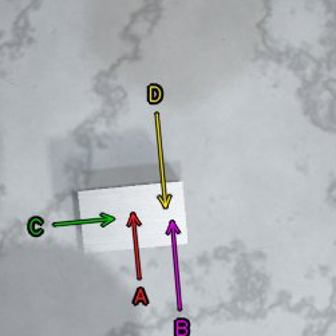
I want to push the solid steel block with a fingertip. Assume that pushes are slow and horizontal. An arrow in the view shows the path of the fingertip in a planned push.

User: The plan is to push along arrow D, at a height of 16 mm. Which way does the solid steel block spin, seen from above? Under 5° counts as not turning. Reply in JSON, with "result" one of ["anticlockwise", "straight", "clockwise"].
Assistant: {"result": "clockwise"}
